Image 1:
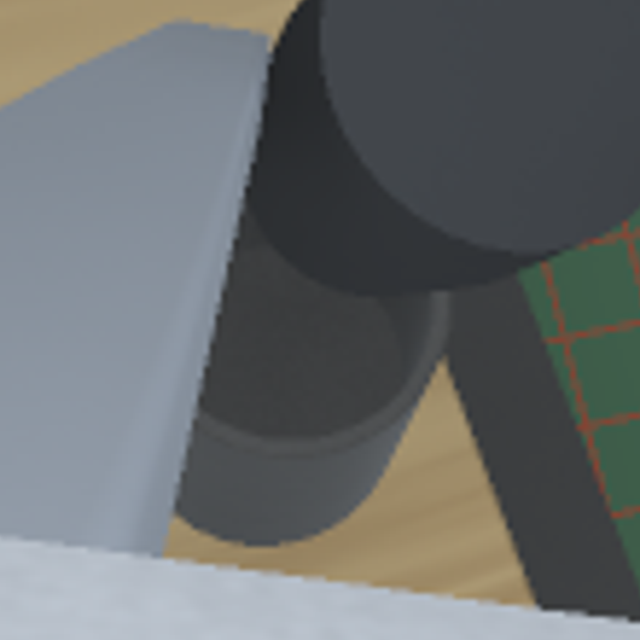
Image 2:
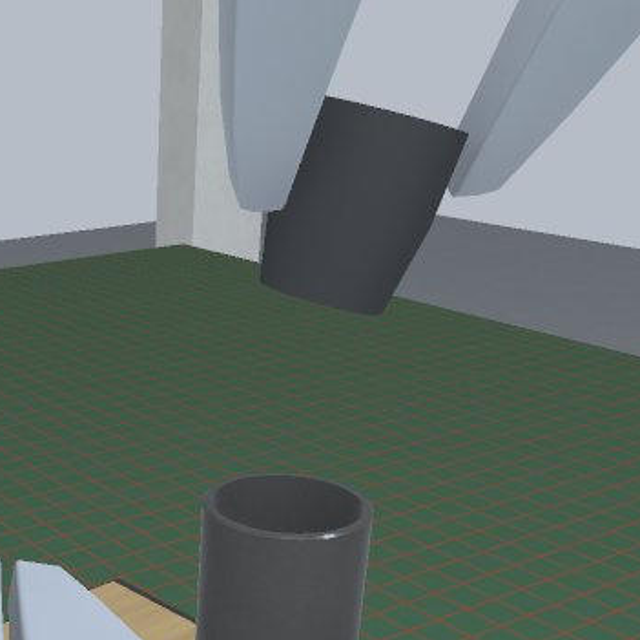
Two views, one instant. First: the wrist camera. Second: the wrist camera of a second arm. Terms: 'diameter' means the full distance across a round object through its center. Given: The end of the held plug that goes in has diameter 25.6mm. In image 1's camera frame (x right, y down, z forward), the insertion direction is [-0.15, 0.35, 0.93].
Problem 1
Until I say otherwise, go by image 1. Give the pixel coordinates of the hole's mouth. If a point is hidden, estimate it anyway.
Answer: [291, 298]
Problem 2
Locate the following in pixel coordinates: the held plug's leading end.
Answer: [366, 169]
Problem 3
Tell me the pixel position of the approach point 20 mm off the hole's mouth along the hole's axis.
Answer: [306, 236]
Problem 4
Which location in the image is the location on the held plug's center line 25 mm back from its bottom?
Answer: [488, 73]
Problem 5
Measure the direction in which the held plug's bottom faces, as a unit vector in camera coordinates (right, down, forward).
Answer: [-0.39, 0.30, 0.87]
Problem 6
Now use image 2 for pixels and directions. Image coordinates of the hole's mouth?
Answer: [286, 502]
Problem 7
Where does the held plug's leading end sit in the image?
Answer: [320, 297]
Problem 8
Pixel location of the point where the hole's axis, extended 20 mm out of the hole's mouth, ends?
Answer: [296, 392]
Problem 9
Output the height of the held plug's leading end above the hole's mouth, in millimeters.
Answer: 35.3 mm
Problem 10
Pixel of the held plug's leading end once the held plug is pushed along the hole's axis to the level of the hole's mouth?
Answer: [301, 497]
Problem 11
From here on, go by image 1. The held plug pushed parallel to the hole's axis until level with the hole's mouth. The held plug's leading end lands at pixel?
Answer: [331, 287]
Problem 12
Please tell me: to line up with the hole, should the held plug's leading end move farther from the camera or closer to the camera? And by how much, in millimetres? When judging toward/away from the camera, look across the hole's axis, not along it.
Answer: Closer, 1.9 mm
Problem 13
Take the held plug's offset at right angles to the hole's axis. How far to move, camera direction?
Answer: 1.9 mm toward the camera.
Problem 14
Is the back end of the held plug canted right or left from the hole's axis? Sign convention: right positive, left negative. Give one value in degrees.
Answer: 15
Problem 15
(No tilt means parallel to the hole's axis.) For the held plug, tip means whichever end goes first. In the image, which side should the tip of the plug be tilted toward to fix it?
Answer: Right
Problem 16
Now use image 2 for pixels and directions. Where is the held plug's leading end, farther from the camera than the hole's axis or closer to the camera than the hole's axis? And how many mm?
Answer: Farther, 2.8 mm
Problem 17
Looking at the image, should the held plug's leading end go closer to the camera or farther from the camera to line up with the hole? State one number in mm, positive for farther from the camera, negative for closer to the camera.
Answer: -2.8
